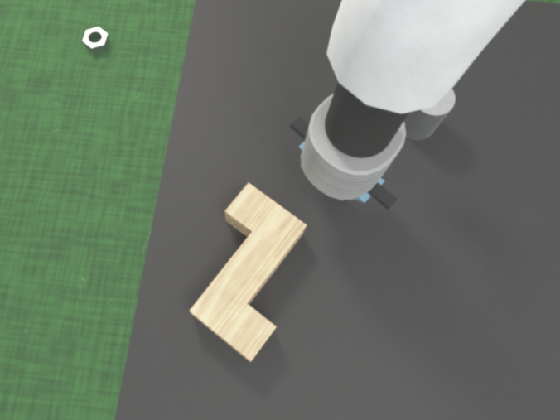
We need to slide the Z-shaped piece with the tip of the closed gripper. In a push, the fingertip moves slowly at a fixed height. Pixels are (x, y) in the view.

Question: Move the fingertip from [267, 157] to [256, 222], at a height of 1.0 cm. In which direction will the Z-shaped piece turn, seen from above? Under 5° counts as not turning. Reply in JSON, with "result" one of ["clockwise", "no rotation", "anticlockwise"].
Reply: {"result": "no rotation"}
